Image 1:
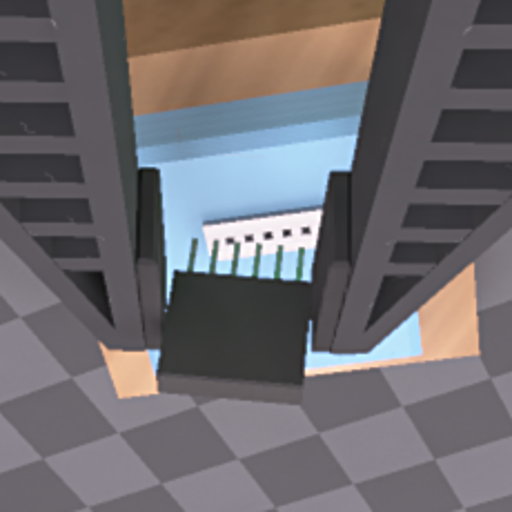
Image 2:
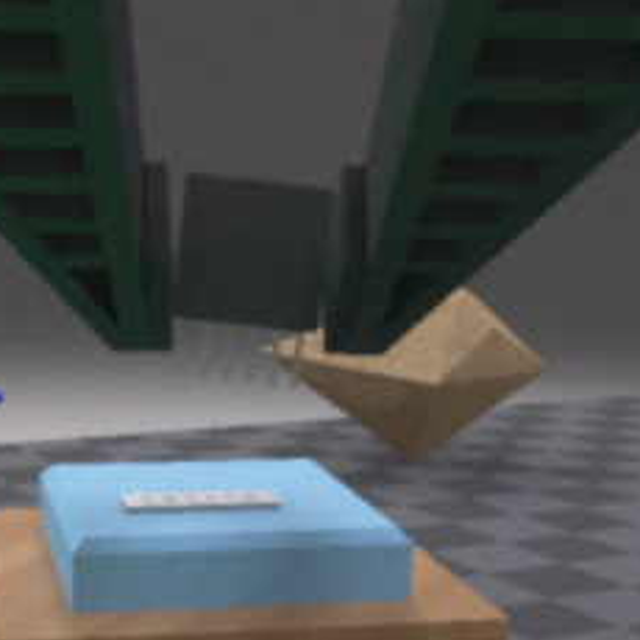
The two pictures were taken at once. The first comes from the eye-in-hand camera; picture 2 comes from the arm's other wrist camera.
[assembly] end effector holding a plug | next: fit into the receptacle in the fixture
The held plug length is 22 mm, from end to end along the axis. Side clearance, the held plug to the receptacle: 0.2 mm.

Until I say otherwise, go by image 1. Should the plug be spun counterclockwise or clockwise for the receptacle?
Counterclockwise
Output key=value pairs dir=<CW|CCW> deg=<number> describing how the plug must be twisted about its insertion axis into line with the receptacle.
dir=CCW deg=11
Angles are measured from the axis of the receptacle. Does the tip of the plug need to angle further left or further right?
Further left
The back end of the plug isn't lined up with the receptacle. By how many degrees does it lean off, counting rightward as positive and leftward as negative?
-6°
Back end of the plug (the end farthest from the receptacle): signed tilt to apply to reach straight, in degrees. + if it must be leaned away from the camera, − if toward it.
-4°
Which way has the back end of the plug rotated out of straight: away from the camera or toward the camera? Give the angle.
Away from the camera, 4°
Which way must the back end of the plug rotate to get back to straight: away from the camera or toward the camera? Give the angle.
Toward the camera, 4°
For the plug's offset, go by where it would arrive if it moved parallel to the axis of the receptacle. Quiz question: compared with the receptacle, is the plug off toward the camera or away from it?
Toward it
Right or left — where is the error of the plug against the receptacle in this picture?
Left
